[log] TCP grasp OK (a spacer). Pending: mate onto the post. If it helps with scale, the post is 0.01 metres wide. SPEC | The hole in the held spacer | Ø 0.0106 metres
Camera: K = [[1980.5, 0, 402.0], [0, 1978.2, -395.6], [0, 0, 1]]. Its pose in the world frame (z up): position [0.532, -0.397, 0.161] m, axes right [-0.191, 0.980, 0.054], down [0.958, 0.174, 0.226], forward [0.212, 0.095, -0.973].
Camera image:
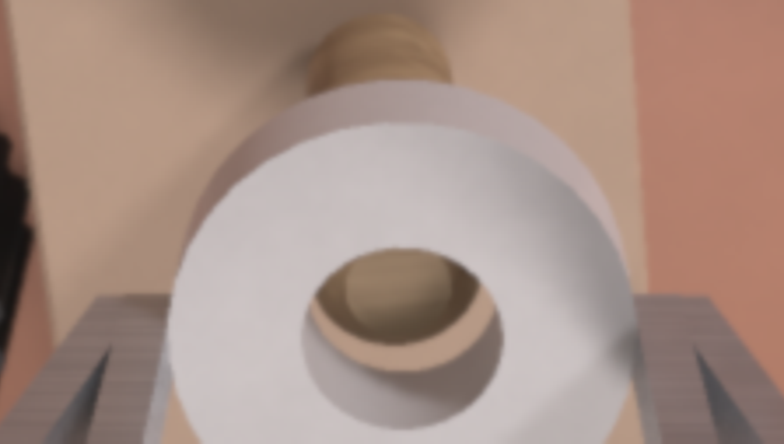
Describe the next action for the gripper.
Tilt the spacer's back end 3 deg right, pivoting on its leading end. Move the spacer 2 mm to the far side. Then slide it straight on.

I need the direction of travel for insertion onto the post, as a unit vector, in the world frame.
[0.00, 0.00, -1.00]

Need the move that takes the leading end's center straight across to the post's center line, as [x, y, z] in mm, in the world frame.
[1.5, 0.2, 0.0]

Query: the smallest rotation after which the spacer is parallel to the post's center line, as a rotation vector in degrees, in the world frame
[-3, 1, 0]

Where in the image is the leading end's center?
(402, 284)

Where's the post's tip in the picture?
(398, 288)

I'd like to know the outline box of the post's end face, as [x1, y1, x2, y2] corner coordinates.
[345, 240, 451, 335]

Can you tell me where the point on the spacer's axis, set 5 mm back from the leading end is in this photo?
(402, 335)

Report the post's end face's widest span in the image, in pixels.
106

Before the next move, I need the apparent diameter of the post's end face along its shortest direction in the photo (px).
94

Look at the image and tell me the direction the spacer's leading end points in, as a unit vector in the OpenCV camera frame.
[0.00, -0.20, 0.98]

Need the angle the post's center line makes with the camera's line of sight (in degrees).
32

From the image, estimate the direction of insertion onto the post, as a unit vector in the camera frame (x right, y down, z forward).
[-0.05, -0.23, 0.97]

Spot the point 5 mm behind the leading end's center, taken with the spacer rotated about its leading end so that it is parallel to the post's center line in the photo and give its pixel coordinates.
(407, 337)

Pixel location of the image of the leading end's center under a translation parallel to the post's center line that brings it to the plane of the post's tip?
(400, 263)

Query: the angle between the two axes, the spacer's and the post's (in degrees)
3
